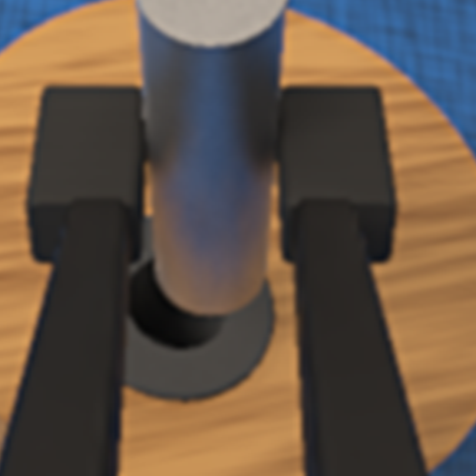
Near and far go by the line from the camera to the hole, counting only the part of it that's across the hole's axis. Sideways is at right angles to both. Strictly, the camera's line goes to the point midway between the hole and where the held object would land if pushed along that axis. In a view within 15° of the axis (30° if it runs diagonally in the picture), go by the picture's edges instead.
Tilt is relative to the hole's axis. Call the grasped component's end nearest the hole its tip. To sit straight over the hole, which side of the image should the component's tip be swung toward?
Left
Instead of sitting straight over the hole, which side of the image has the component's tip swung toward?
Right
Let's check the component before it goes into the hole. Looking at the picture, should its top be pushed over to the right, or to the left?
Right
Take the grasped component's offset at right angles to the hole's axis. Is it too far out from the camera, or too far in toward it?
Too far in toward the camera, 4 mm.
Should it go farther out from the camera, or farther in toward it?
Farther out from the camera, 4 mm.
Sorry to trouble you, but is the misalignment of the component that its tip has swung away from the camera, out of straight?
Yes
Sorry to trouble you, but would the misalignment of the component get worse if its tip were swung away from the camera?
Yes
